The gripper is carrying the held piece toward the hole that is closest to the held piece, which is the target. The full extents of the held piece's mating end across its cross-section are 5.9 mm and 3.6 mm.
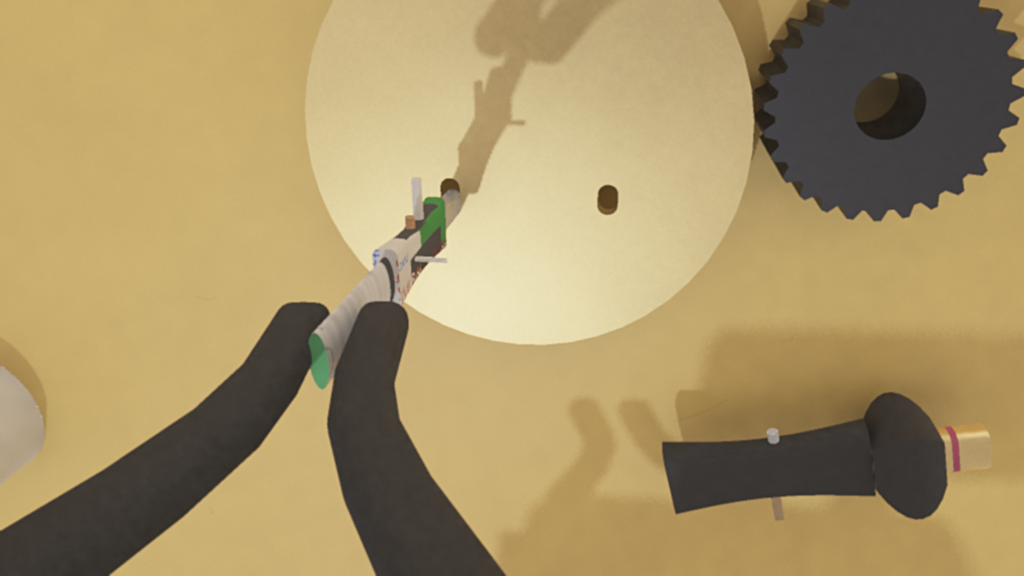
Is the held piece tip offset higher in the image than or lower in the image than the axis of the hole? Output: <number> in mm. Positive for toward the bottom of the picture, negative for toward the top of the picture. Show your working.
Tip at (453, 202), hole at (450, 192)
Gap along the axis ≈ 0.1 mm
Pushed straight in, it lands at (453, 201)
Its miss has a component of 8.8 px toward the bottom of the picture
Scale that way ≈ 4.42 px/mm
Offset = 8.8 / 4.42 = 2.0 mm
=> 2.0

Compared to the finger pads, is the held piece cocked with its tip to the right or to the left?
right

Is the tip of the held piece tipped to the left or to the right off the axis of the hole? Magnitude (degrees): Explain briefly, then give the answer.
Tip at (453, 202)
50 mm back along its center line: (374, 295)
If it were straight, that would be at (374, 295)
The difference has a component of 0.2 px to the right
At about 6.07 px/mm, that's 0.2 / 6.07 = 0.0 mm
Its back end leans asin(0.0 / 50) = 0° that way
=> 0°

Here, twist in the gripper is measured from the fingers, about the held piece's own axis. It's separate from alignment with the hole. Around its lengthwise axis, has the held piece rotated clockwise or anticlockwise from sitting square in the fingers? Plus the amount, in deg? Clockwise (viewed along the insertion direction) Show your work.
Across its tip, its midline runs from (445, 201) to (461, 202)
Square in the fingers, that would run from (445, 201) to (461, 202)
So it's rolled about 0°
=> 0°
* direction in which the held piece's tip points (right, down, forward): [0.18, -0.40, 0.90]
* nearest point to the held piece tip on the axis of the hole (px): (449, 193)
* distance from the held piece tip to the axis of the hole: 2.1 mm
